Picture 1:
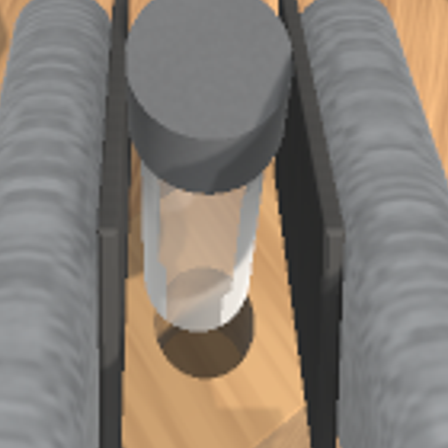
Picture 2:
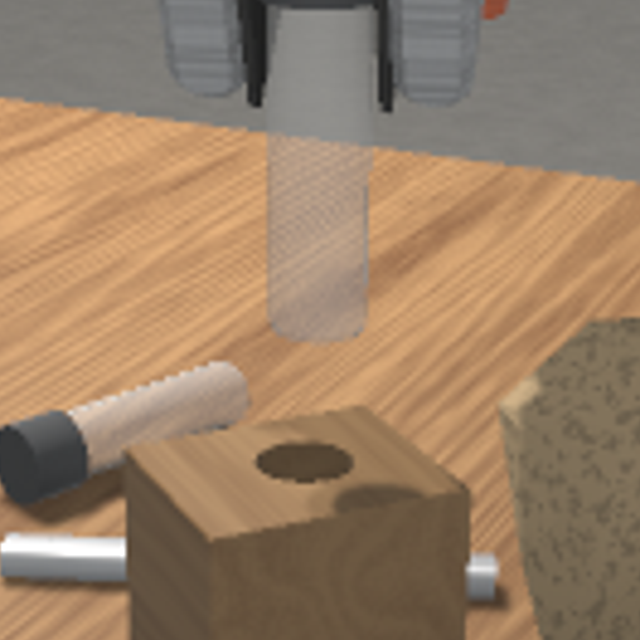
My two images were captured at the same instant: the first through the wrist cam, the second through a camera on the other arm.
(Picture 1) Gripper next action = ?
Shift the held object 1.3 mm right and 1.0 mm away from the camera. Then slide it straight in.
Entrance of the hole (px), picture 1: (204, 321)
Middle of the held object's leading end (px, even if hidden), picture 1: (196, 275)
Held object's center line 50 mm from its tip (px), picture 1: (207, 77)
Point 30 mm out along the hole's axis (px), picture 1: (210, 231)
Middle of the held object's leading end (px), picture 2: (317, 328)
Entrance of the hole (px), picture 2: (304, 461)
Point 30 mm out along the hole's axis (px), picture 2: (306, 246)
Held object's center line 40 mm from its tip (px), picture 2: (320, 19)
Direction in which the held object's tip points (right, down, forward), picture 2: [0.00, 0.92, 0.38]
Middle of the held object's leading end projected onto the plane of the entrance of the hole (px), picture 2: (316, 460)
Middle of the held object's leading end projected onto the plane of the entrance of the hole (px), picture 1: (193, 328)
